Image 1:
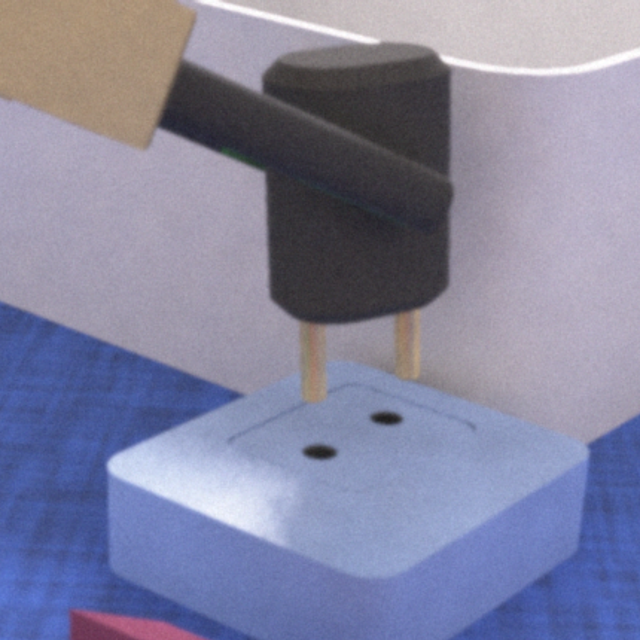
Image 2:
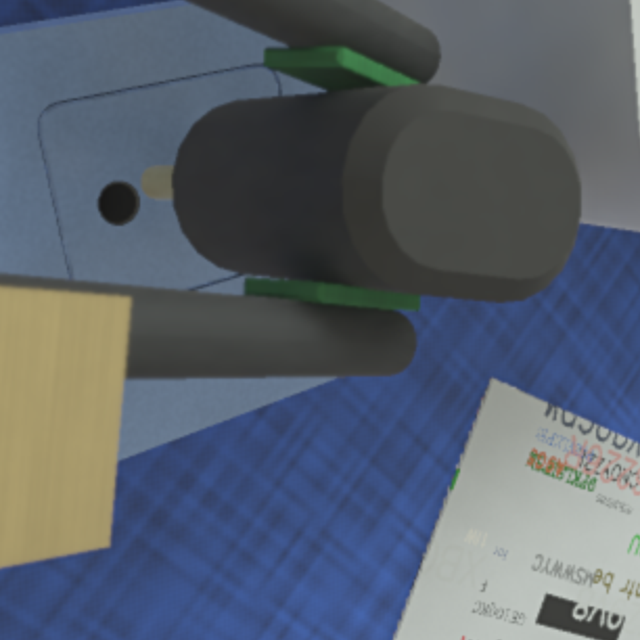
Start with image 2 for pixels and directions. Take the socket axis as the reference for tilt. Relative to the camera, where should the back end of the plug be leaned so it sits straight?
Away from the camera
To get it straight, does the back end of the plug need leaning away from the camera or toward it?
Away from the camera
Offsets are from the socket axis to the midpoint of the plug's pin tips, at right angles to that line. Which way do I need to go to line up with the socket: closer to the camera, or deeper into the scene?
Closer to the camera.
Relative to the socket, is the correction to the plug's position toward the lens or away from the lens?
Toward the lens
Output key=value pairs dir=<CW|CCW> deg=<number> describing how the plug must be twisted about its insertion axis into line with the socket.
dir=CCW deg=20
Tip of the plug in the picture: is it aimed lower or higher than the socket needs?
lower
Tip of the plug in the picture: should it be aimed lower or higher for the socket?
higher
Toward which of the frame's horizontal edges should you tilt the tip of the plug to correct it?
Toward the top edge
